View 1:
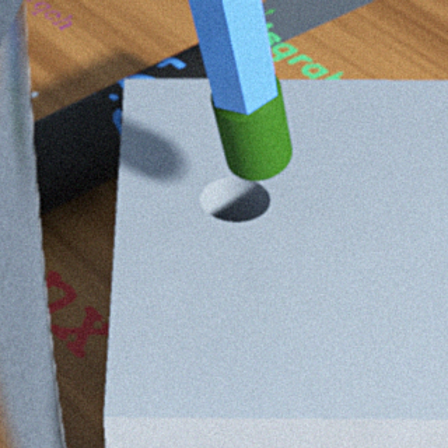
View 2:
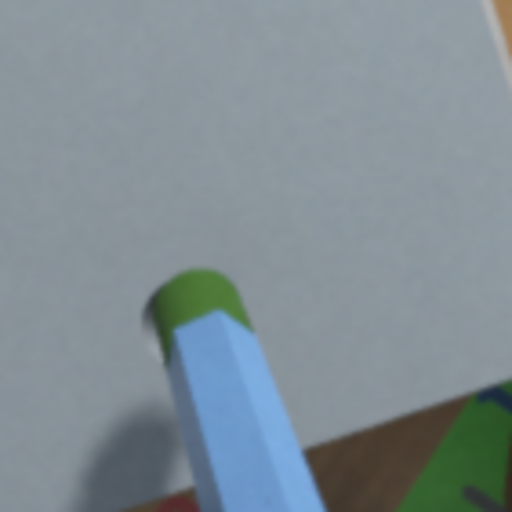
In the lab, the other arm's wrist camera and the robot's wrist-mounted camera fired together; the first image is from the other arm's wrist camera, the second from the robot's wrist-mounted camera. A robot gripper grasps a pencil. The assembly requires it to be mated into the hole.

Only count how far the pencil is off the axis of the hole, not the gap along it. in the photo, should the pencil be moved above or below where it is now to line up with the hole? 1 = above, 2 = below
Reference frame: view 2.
2
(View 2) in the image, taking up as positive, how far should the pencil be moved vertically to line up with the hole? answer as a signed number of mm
-3.6 mm
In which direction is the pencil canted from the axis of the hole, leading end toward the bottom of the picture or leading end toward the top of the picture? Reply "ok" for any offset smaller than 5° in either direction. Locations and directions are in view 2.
up
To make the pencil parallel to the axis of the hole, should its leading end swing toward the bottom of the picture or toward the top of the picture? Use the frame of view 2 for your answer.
down
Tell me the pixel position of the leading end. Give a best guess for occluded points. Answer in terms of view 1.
(260, 159)
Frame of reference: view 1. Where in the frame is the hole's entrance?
(235, 199)
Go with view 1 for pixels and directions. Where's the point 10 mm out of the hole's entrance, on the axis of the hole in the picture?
(238, 137)
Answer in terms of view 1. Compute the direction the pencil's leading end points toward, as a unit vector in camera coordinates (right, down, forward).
[0.20, 0.48, 0.86]
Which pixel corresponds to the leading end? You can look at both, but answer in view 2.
(196, 307)
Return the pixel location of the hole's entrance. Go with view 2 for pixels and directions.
(187, 323)
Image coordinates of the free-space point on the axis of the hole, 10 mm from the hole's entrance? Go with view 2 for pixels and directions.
(169, 347)
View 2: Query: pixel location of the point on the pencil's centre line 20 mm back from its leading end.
(220, 384)
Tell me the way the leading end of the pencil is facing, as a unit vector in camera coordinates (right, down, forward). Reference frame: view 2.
[-0.29, -0.11, 0.95]
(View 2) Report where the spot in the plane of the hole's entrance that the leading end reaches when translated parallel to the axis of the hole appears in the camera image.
(211, 287)
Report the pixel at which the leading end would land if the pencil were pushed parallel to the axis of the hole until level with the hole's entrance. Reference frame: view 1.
(256, 216)
